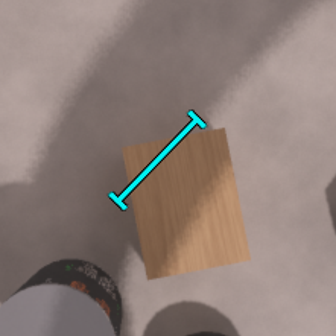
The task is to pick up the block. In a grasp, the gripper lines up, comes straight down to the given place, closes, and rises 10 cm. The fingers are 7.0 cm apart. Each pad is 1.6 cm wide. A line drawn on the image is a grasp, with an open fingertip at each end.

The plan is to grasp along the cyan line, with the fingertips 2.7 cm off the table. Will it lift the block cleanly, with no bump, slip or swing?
No.
